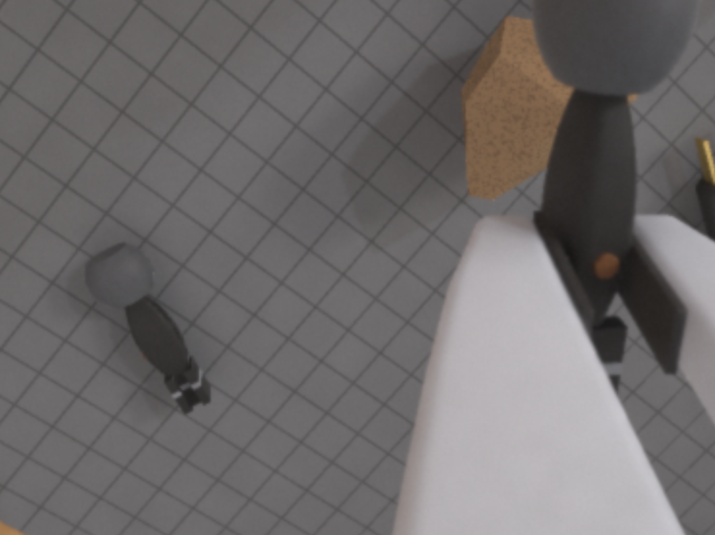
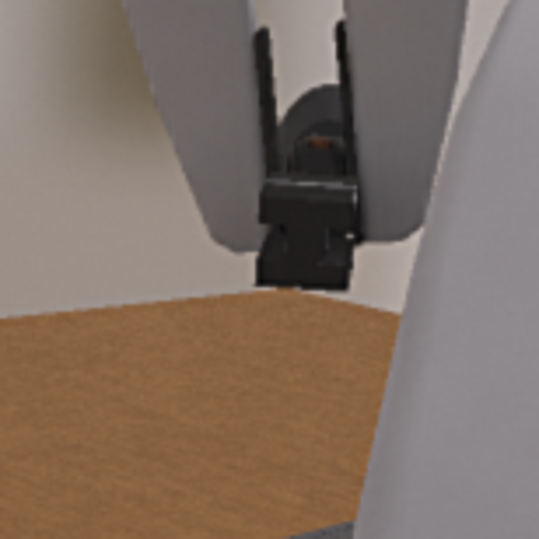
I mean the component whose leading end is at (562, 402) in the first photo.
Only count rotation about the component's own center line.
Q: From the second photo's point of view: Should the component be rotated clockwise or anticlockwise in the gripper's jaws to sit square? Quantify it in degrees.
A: anticlockwise, 8.1°
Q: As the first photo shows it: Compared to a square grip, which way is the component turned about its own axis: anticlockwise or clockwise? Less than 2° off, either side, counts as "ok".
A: anticlockwise
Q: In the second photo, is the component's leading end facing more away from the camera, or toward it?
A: toward
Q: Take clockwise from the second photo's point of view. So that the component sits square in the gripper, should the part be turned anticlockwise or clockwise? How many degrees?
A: anticlockwise, 8.1°
